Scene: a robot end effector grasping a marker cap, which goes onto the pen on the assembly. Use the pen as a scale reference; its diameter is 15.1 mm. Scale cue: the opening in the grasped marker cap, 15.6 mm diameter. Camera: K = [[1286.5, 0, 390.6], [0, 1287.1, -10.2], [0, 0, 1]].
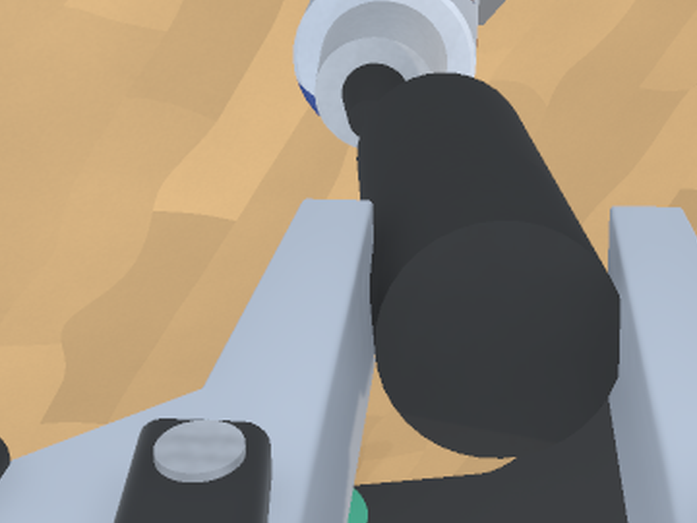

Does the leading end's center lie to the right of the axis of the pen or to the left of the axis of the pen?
right
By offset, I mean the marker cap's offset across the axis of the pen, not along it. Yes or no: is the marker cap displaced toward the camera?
No
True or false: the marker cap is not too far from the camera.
False
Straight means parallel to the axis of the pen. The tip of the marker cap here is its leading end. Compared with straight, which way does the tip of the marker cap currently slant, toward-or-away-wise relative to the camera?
Away from the camera
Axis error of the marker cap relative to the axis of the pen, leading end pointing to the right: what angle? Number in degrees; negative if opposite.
-6.4
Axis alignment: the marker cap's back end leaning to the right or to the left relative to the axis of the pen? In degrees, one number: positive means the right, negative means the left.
+6.4
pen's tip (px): [369, 120]
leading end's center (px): [442, 155]
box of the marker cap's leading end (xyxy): [356, 71, 526, 236]
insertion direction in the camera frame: [0.08, -0.30, 0.95]
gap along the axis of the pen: 0.0018 m
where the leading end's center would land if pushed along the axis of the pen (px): [442, 147]
